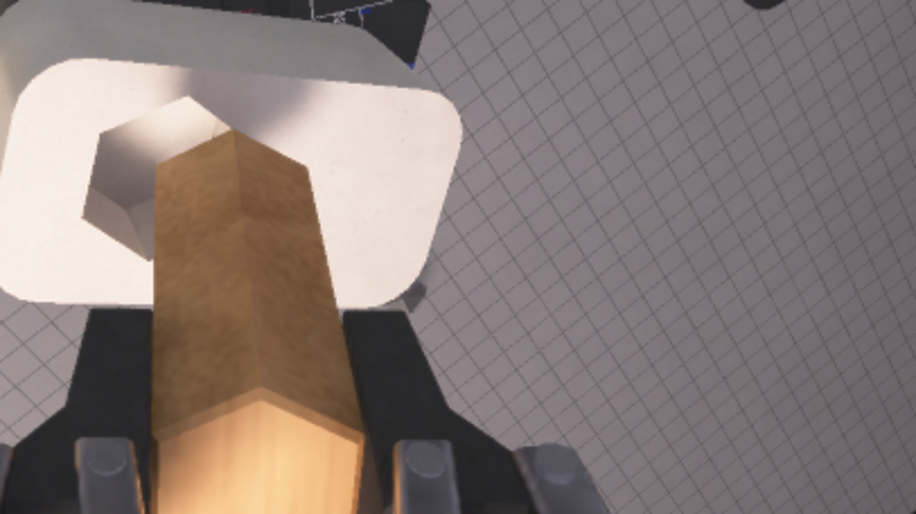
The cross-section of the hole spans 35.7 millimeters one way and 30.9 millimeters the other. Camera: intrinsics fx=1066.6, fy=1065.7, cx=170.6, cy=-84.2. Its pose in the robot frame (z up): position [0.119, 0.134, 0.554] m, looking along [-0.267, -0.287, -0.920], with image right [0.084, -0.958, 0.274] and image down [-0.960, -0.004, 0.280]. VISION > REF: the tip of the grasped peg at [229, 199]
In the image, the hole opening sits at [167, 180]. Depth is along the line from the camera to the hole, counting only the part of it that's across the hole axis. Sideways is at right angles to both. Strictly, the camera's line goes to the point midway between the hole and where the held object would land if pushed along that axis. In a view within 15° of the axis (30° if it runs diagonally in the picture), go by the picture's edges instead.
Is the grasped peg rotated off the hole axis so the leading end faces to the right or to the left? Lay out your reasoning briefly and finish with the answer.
Leading end at [229, 199]
50 mm back along its center line: [250, 425]
If it were straight, that would be at [350, 393]
The difference has a component of 102.6 px to the left
At about 7.48 px/mm, that's 102.6 / 7.48 = 13.7 mm
Its rear end leans asin(13.7 / 50) = 16° that way, so its leading end points to the right
Final answer: Right
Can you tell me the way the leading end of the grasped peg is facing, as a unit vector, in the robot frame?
[0.10, -0.26, -0.96]
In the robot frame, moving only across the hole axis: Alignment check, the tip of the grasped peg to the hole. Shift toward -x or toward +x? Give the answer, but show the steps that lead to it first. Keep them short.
Move to the right ≈ -8.2 mm, along [0.52, -0.85, 0.00]
Move away from the viewer ≈ 1.2 mm, along [-0.85, -0.52, 0.00]
x: -8.2 × 0.52 + 1.2 × -0.85 = -5.3 mm
Final answer: -x
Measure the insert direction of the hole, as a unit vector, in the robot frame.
[0.00, 0.00, -1.00]
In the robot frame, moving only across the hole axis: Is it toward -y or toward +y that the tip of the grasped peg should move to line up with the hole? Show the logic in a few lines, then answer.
Move to the right ≈ -8.2 mm, along [0.52, -0.85, 0.00]
Move away from the viewer ≈ 1.2 mm, along [-0.85, -0.52, 0.00]
y: -8.2 × -0.85 + 1.2 × -0.52 = 6.3 mm
Final answer: +y
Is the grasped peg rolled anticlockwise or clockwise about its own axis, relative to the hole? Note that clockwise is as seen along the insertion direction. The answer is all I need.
Anticlockwise
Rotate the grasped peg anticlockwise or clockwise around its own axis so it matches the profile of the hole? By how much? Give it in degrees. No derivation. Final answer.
13° clockwise
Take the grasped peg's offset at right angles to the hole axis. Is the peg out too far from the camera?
No
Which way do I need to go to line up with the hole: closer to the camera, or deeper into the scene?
Deeper into the scene.
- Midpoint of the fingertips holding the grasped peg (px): [244, 372]
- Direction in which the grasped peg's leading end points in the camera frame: [0.00, -0.36, 0.93]
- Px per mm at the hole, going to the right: 5.2
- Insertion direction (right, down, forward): [-0.27, -0.28, 0.92]
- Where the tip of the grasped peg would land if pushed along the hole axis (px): [201, 153]
